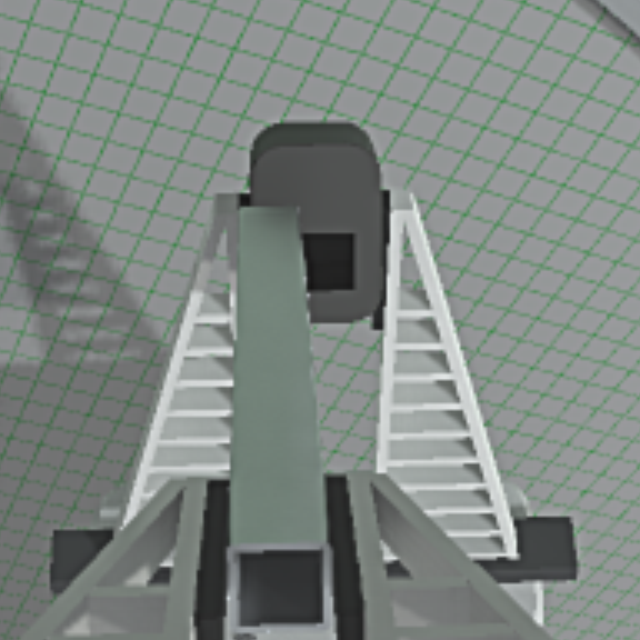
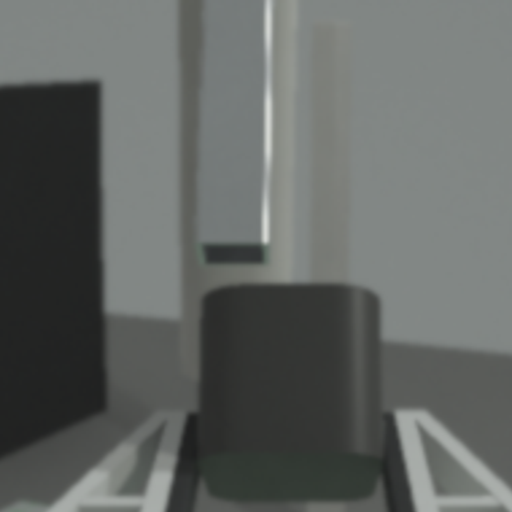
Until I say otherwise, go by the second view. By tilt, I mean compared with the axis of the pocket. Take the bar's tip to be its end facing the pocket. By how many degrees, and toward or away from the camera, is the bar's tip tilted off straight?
3 degrees, away from the camera.

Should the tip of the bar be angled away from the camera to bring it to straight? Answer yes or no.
no

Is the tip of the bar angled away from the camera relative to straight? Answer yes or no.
yes

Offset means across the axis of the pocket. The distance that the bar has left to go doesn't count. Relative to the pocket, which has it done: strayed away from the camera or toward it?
away

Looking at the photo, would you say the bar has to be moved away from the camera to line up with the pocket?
No

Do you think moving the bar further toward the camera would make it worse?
No

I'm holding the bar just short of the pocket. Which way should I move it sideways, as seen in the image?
Right.
